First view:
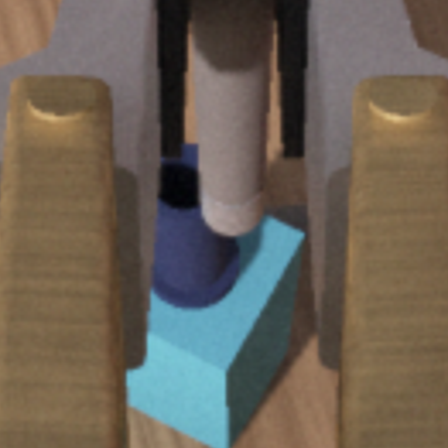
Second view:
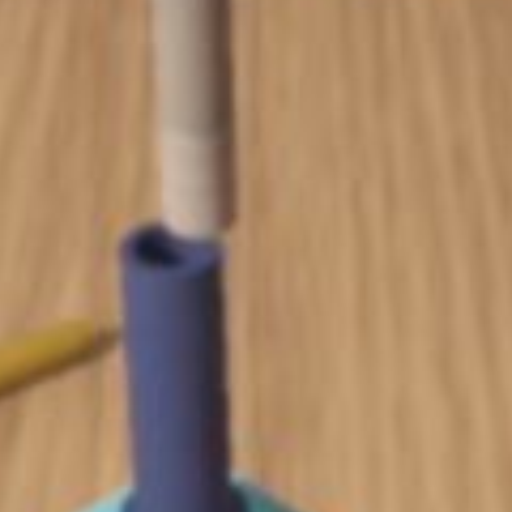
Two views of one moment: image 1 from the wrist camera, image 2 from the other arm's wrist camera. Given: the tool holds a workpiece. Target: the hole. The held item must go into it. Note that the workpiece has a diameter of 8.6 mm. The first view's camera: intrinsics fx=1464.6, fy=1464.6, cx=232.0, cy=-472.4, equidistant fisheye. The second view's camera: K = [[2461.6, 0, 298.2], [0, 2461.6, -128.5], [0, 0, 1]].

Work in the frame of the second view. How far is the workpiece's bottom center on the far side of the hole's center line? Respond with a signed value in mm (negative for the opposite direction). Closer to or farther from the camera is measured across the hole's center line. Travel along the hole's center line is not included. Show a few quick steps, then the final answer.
The second view: bottom at [202, 224], hole at [170, 246]
The first view: bottom at [232, 209], hole at [184, 181]
Let g be the gap along the axis, d the offset away from the second view's camera, and s the offset to the right in the second view
s ≈ 3.8 mm
In the second view it looks 2.3 mm out along the axis: 0.85 g + 0.53 d = 2.3
In the first view it looks -4.5 mm out along the axis: 0.34 g + 0.9 d + 0.26 s = -4.5
Solving: g = 8.5 mm, d = -9.3 mm
So: -9.3
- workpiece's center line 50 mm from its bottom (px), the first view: [232, 62]
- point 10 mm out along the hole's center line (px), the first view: [182, 157]
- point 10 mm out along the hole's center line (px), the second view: [166, 173]
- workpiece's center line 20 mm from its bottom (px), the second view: [195, 69]
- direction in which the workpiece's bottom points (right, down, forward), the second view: [0.02, 0.92, 0.40]
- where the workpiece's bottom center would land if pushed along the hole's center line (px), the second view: [205, 288]
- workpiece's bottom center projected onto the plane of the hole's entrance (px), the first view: [232, 227]
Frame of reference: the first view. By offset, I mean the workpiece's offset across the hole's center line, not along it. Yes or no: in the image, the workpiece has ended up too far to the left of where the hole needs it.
No
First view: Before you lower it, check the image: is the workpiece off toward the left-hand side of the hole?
No
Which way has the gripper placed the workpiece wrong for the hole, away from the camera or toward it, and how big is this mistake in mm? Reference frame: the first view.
Toward the camera, 7.6 mm.
